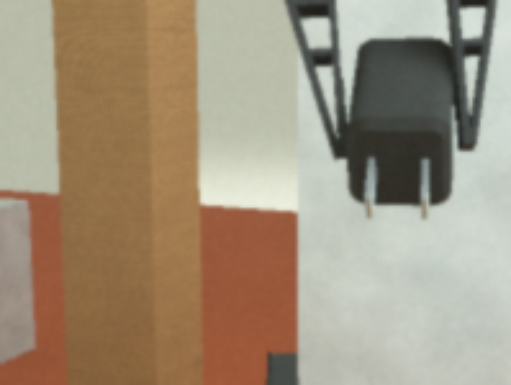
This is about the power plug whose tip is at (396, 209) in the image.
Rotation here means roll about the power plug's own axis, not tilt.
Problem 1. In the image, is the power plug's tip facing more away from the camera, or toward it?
Toward

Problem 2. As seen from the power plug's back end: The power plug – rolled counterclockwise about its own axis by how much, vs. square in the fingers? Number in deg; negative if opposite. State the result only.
0
